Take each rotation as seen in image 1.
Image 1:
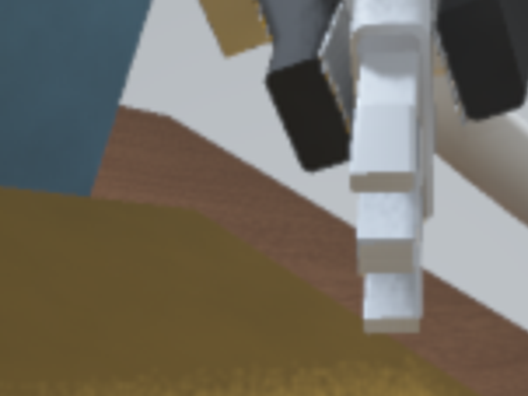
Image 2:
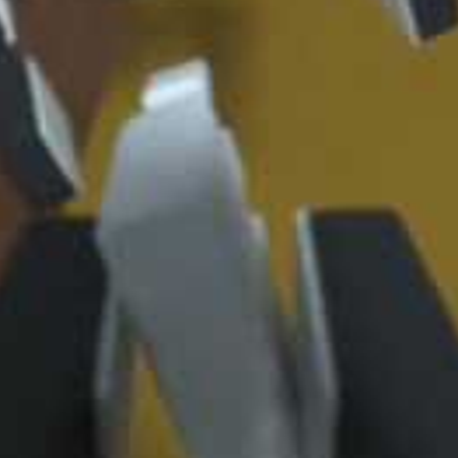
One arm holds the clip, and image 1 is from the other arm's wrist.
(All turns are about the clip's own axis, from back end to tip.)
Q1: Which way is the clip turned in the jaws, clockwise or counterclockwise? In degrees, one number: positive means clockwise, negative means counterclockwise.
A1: 18
